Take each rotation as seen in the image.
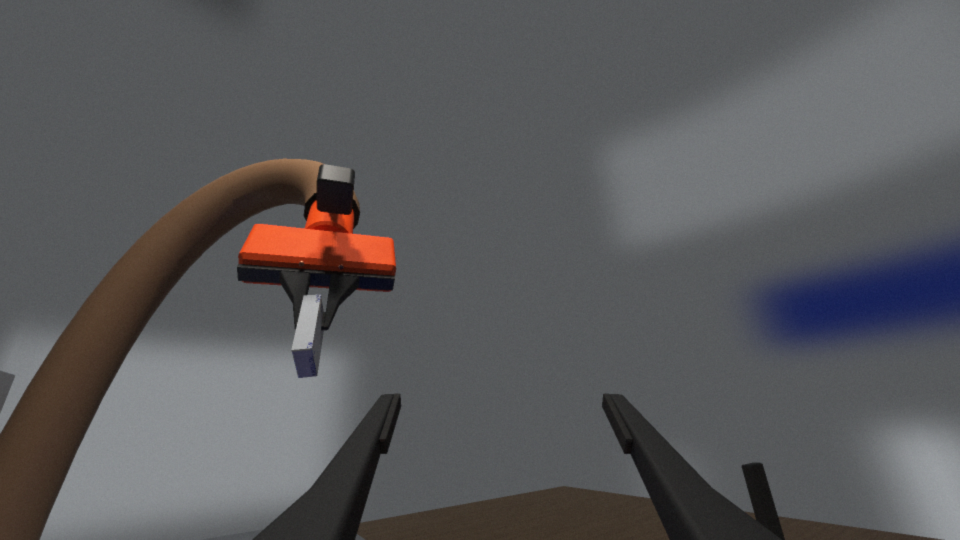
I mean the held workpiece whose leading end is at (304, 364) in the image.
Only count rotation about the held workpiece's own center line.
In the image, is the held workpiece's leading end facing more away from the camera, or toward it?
toward
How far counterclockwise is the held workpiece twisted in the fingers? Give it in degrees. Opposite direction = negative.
9
